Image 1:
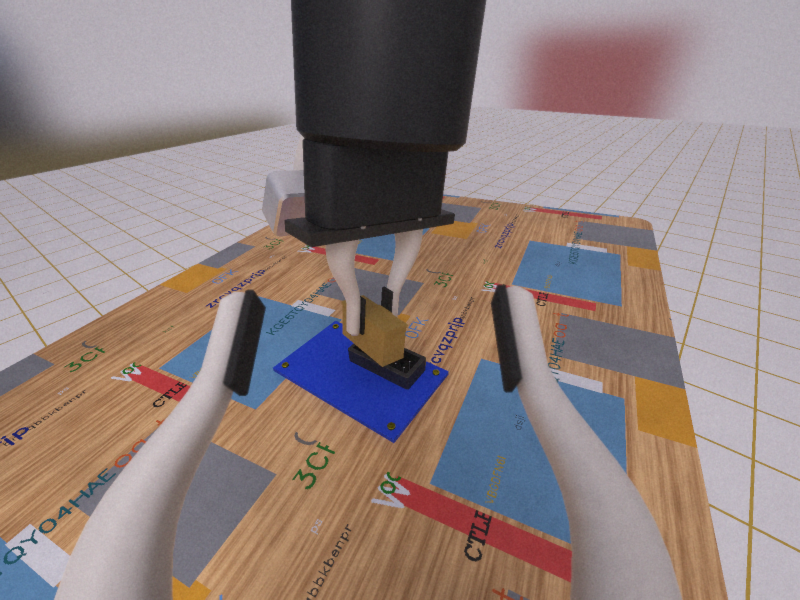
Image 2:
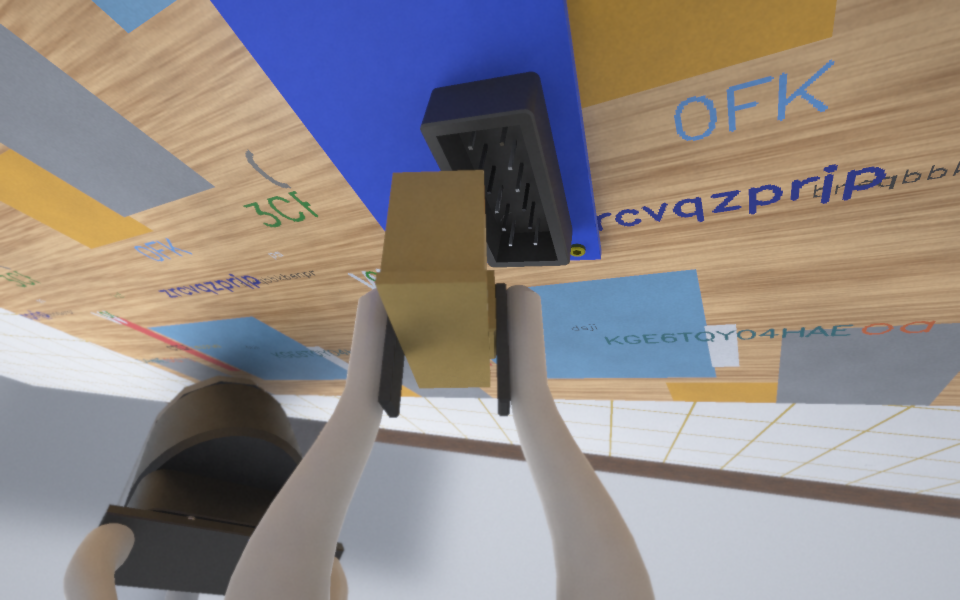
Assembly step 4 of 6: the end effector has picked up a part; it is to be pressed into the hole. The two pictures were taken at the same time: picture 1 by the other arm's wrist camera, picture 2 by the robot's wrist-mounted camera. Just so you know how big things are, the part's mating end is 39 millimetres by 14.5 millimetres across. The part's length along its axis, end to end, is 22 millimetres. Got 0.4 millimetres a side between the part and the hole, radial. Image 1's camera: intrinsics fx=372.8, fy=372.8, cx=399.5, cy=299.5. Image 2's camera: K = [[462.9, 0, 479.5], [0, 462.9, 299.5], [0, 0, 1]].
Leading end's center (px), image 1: [371, 345]
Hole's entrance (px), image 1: [386, 352]
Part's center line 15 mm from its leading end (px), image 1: [372, 323]
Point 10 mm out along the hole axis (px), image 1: [385, 340]
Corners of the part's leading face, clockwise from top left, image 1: [342, 334], [362, 327], [403, 358], [382, 367]
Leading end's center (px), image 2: [449, 244]
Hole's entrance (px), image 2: [505, 207]
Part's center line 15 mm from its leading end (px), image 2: [446, 311]
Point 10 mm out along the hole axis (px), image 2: [498, 247]
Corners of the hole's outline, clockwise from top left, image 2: [435, 136], [519, 124], [558, 260], [496, 262]
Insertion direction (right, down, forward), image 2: [0.16, -0.87, 0.46]
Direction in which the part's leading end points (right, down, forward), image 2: [0.00, -0.86, 0.51]
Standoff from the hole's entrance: 11.0 mm
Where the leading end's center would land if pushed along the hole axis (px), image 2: [459, 201]
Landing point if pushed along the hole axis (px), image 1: [372, 359]
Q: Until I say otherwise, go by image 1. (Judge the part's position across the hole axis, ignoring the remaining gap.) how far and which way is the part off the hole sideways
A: 8.1 mm left
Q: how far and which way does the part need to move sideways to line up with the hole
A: 8.1 mm right
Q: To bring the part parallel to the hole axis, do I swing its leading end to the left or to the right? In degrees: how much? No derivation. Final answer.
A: 6.8° right
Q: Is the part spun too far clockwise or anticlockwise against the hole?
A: clockwise
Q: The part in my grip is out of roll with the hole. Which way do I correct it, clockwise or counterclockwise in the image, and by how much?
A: Counterclockwise, by 15.4°.
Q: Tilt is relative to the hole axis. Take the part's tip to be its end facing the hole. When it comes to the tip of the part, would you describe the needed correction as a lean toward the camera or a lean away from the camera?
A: Away
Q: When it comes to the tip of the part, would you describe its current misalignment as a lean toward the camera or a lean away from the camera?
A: Toward
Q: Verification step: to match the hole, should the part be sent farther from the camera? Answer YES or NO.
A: YES
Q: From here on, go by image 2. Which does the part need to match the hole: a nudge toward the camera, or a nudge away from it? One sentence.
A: It needs a nudge toward the camera.
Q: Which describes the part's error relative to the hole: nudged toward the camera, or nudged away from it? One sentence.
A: It's nudged away from the camera.
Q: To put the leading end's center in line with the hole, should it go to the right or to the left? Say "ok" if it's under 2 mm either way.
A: Right
